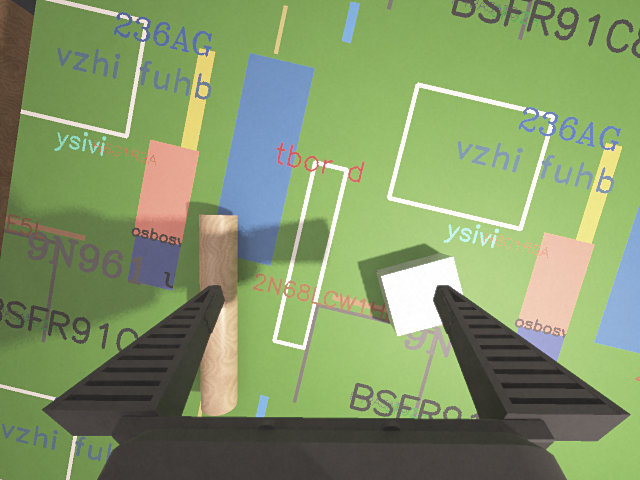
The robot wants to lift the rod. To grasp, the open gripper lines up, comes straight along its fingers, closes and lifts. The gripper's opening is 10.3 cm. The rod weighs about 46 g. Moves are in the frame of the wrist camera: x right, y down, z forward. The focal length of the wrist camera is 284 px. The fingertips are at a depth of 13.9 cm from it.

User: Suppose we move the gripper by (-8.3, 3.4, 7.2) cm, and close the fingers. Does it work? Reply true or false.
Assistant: true

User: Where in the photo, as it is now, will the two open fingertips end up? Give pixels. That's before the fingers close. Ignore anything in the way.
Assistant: (144, 320) and (282, 320)

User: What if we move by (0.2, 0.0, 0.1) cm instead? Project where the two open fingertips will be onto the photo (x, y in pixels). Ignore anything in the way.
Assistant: (227, 292) and (437, 292)

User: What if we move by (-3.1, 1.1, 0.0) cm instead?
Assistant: (160, 314) and (370, 314)

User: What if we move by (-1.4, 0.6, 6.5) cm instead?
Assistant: (234, 284) and (377, 283)

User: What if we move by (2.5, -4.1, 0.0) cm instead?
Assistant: (273, 209) and (485, 207)
